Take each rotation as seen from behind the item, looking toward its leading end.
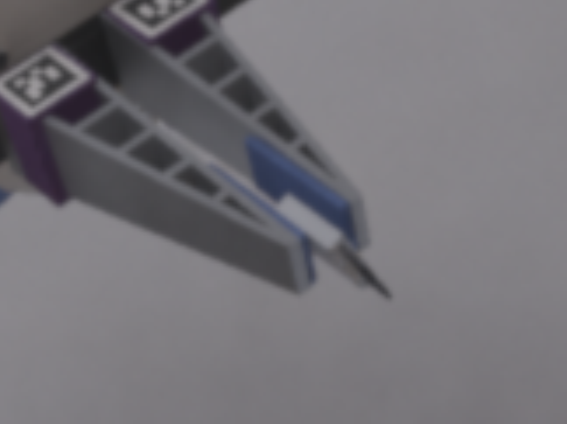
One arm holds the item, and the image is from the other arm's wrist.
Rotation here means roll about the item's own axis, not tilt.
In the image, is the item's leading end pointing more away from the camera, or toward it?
Toward
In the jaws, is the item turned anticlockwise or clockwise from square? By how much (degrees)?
19° clockwise
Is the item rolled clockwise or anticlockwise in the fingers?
Clockwise
